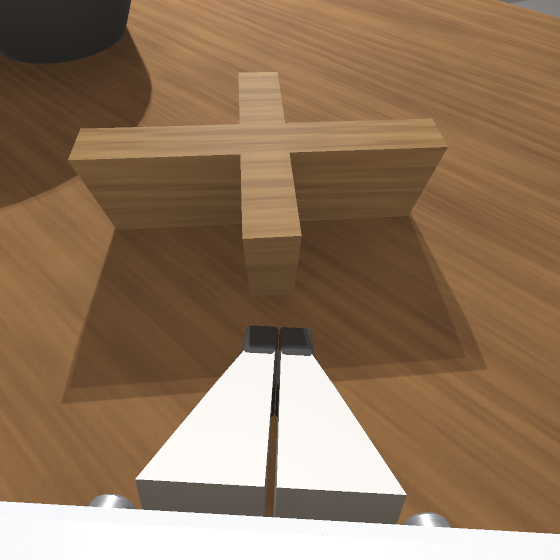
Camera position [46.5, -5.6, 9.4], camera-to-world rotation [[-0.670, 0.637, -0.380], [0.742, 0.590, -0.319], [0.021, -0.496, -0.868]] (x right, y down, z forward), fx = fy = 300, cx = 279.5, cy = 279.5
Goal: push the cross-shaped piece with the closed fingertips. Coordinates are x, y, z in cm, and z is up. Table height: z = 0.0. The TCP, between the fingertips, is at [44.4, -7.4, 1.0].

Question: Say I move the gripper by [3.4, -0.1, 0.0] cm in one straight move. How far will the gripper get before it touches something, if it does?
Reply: All the way

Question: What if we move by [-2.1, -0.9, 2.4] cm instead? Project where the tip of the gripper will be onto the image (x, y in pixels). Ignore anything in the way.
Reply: [310, 230]

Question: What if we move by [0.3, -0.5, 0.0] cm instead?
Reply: [259, 338]

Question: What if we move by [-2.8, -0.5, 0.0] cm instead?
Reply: [324, 269]
